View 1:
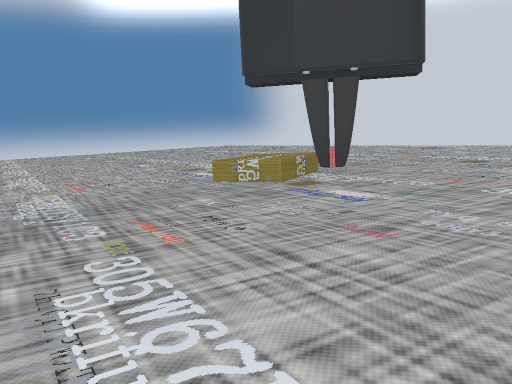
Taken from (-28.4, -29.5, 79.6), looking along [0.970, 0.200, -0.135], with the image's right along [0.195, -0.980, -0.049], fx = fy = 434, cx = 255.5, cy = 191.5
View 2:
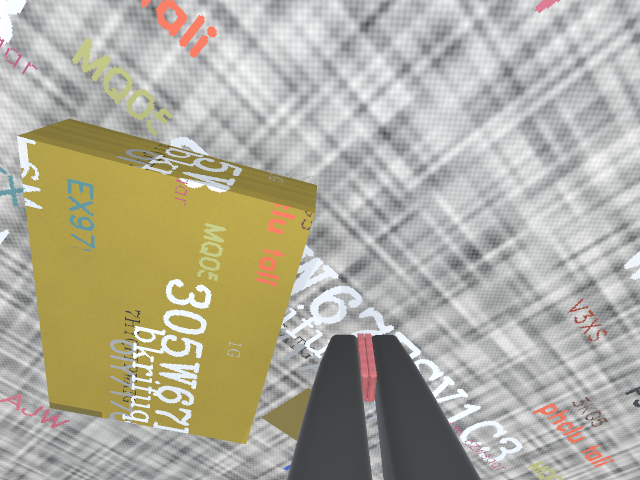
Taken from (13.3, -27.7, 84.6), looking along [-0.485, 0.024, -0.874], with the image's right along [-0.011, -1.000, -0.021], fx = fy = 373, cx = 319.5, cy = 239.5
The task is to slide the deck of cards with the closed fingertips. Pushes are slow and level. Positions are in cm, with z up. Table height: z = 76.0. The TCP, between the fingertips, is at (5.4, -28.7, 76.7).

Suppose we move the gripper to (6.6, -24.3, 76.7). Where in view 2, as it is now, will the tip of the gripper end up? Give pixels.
(204, 312)

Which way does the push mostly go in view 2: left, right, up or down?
left

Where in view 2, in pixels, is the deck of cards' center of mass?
(171, 306)

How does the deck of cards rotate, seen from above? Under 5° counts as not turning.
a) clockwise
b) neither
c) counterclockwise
b

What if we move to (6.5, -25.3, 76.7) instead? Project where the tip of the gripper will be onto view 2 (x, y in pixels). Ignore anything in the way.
(240, 314)
